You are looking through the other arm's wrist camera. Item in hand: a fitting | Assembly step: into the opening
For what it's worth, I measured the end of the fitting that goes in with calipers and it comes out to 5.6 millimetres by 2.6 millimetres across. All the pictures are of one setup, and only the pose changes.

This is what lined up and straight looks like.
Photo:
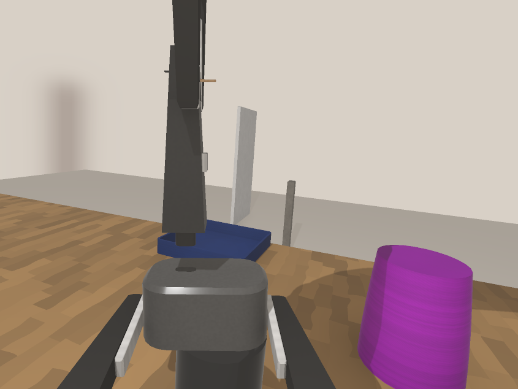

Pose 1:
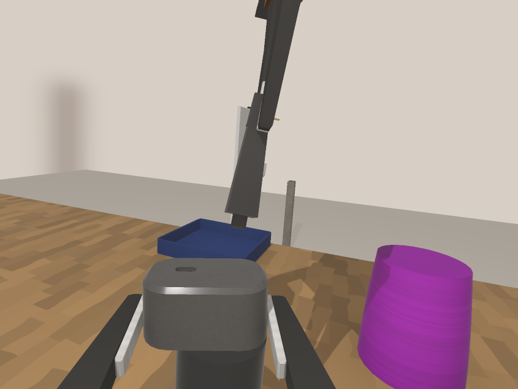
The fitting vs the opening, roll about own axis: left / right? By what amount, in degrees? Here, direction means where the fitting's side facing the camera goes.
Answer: right, 4 deg
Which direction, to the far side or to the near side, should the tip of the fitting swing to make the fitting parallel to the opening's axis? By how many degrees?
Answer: far side, 18 deg
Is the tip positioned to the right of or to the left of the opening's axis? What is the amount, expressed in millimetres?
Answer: right, 16 mm
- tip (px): (237, 228)
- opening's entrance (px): (185, 269)

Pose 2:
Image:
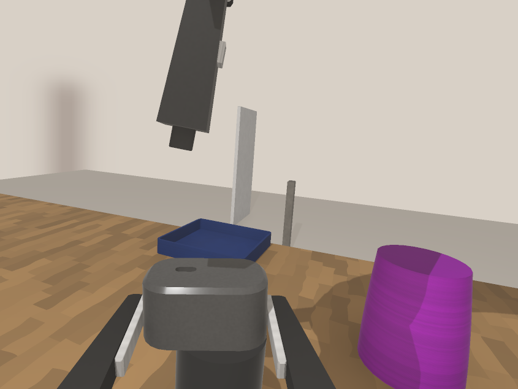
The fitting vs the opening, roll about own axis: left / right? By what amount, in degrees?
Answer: left, 1 deg
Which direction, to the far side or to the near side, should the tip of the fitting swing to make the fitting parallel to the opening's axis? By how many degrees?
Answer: far side, 2 deg
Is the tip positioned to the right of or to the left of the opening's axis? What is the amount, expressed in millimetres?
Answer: left, 1 mm
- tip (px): (180, 148)
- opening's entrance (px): (185, 269)

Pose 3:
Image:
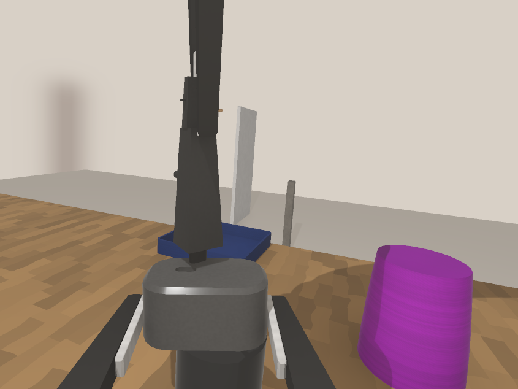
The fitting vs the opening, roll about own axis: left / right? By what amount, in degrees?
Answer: right, 32 deg
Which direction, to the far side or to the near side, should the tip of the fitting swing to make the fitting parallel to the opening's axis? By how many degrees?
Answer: 0 deg
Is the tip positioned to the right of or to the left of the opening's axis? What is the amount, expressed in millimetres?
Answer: right, 3 mm
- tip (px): (197, 260)
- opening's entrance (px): (185, 269)
